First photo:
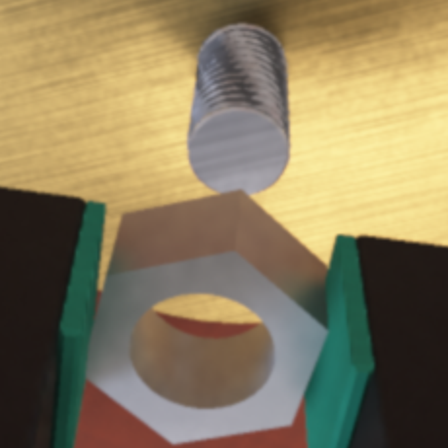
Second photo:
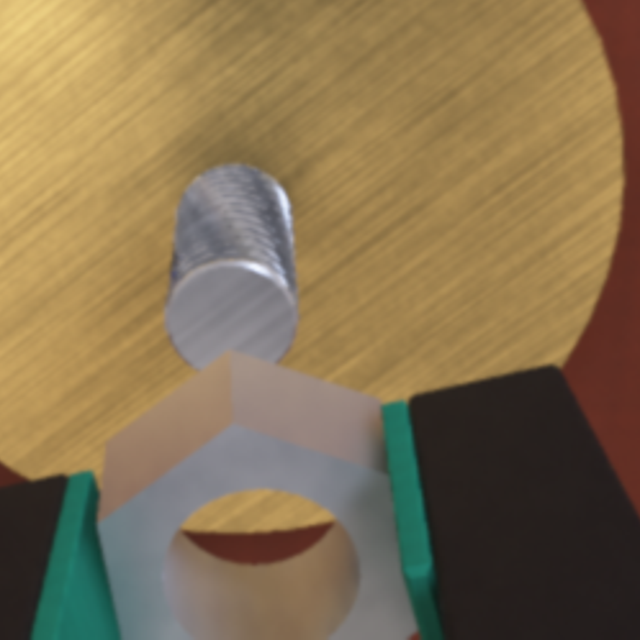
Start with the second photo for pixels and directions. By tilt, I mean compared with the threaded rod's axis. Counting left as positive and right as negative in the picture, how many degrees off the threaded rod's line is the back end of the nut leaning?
-2°
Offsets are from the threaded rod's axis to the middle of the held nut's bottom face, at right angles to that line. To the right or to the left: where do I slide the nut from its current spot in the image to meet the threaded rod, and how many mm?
To the left, 1.7 mm
